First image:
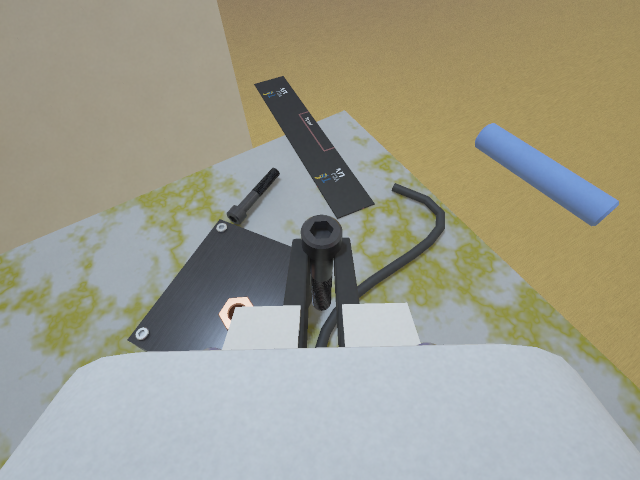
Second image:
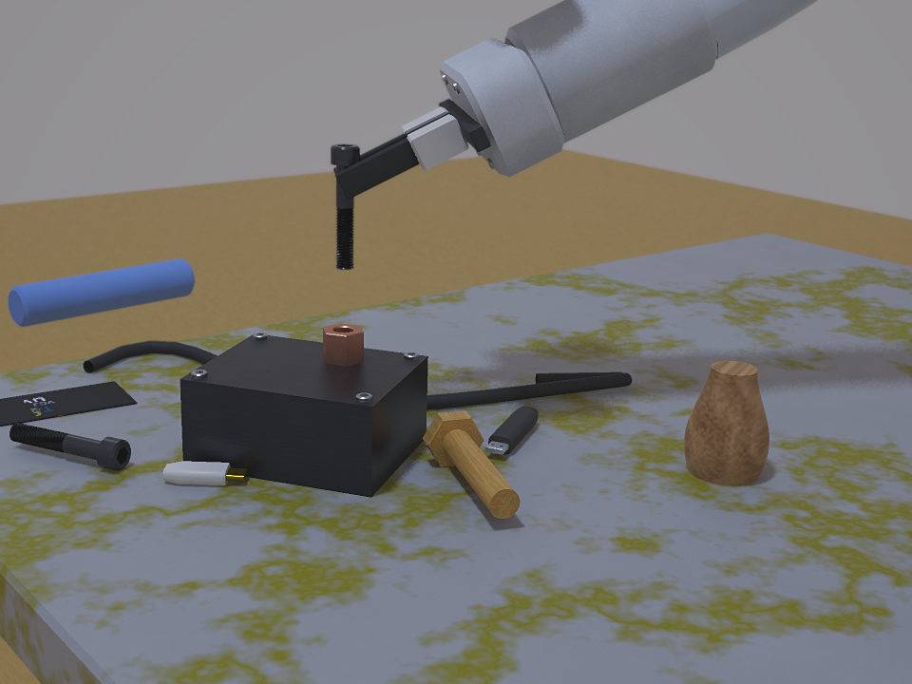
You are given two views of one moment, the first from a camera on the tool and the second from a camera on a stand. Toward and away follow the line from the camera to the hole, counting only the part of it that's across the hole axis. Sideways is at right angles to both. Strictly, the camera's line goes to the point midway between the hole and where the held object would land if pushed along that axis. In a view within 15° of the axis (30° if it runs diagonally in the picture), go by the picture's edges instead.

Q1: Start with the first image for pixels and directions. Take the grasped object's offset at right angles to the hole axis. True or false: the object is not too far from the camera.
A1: True

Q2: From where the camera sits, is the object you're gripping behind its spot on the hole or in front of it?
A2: In front

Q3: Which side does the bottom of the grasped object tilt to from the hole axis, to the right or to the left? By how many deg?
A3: 1° left

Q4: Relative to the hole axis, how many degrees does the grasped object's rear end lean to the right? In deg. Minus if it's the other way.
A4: 1
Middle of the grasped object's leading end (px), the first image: (321, 302)
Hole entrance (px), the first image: (237, 312)
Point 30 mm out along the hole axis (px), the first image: (219, 283)
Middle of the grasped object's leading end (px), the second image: (344, 268)
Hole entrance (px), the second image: (343, 329)
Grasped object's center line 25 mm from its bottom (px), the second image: (345, 211)
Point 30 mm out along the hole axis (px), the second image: (343, 257)
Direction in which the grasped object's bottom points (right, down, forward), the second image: [-0.03, 0.96, 0.28]
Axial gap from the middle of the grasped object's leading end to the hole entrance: 15.6 mm
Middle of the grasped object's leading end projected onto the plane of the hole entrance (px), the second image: (344, 302)
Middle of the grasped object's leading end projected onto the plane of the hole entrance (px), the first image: (322, 316)

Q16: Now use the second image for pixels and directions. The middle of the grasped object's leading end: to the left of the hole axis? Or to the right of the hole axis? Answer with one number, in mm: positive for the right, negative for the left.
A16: 0.5

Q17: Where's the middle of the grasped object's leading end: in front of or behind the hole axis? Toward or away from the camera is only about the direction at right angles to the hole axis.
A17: Behind
